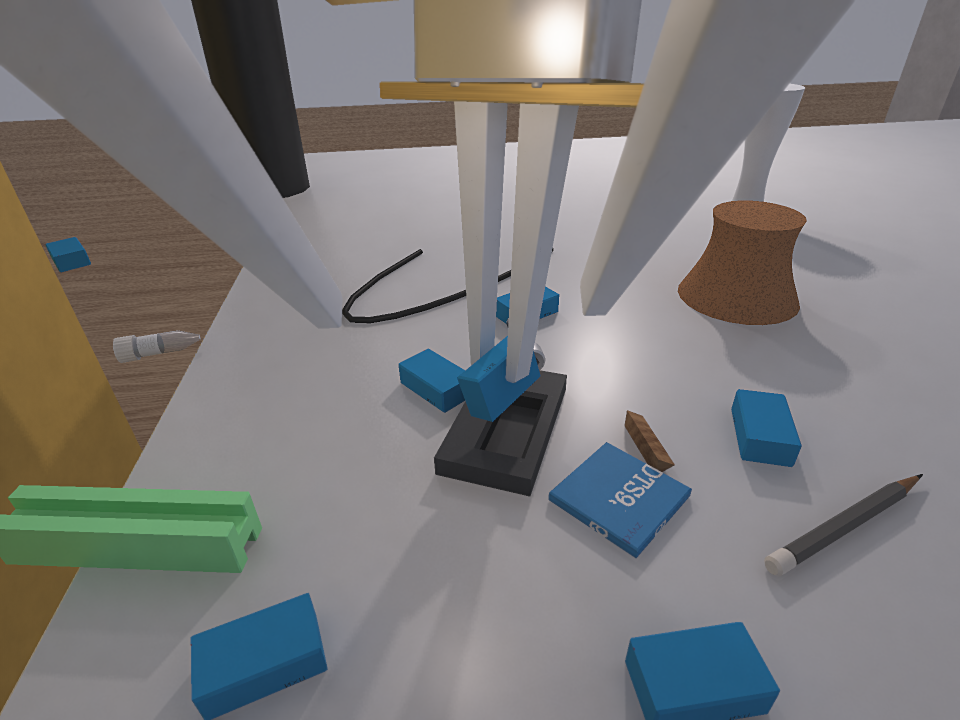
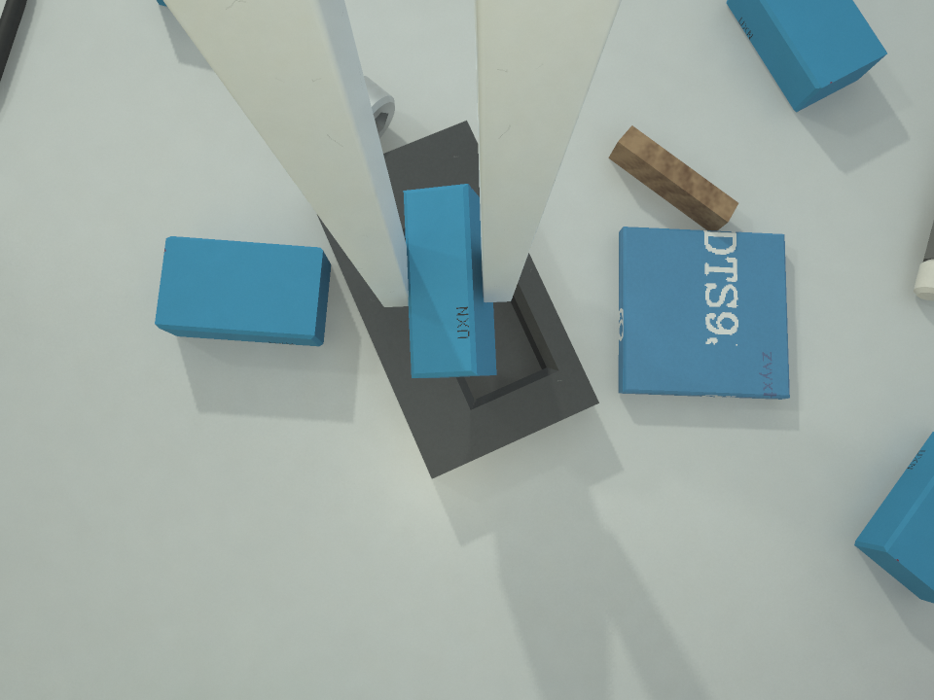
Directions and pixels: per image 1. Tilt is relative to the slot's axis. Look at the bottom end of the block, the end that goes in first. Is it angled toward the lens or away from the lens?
toward

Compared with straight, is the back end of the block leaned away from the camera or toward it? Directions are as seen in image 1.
Away from the camera

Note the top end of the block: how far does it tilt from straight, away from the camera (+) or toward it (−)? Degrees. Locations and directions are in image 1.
5.0°

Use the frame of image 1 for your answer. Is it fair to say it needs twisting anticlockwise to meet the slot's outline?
Yes

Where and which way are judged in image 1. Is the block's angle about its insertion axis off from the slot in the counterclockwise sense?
No.

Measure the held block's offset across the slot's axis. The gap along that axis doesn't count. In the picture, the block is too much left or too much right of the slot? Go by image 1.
Too much left

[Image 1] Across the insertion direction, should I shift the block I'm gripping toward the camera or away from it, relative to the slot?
I should shift it toward the camera.

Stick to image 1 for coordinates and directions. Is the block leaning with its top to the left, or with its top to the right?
Top to the left
